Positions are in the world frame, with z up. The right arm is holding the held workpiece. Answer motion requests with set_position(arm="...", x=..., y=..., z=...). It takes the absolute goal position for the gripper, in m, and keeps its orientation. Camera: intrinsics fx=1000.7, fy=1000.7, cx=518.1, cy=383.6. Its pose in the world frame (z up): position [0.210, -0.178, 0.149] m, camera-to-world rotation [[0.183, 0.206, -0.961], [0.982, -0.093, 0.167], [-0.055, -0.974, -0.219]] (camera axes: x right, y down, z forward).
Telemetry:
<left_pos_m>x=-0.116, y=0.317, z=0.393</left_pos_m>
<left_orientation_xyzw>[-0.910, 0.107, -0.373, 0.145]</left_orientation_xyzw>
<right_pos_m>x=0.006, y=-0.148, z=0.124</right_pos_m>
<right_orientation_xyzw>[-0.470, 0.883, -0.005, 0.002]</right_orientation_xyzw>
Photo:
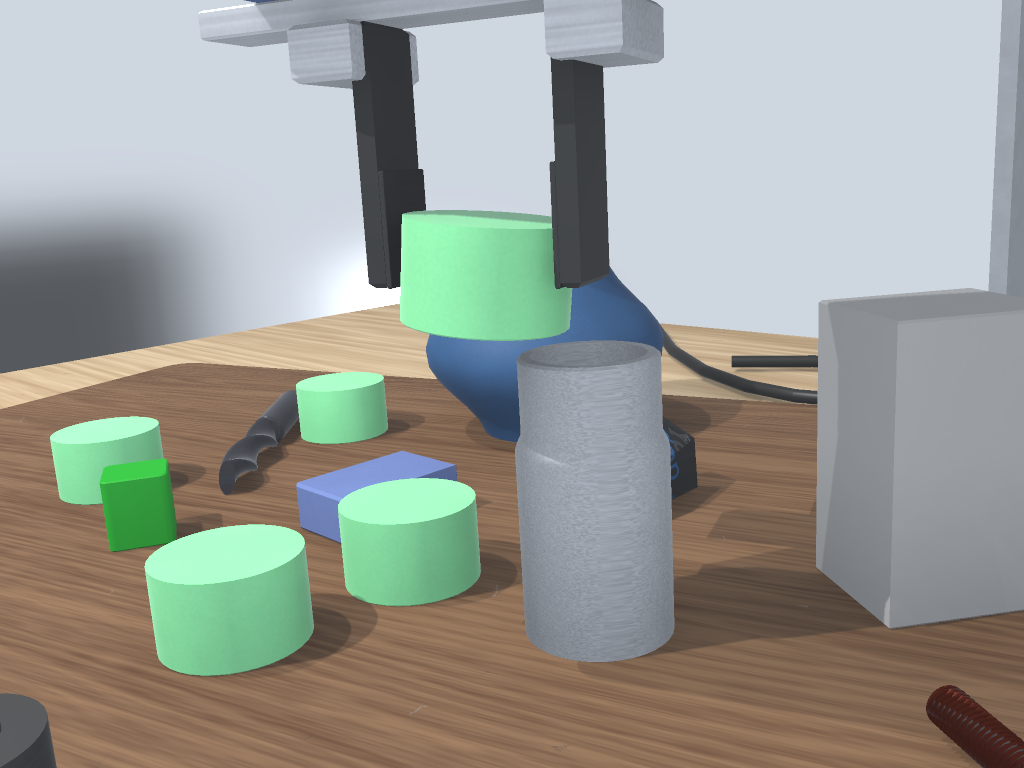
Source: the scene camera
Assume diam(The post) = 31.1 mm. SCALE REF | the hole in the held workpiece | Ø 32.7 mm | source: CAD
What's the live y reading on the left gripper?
0.317 m
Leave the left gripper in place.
set_position(arm="left", x=-0.116, y=0.317, z=0.393)
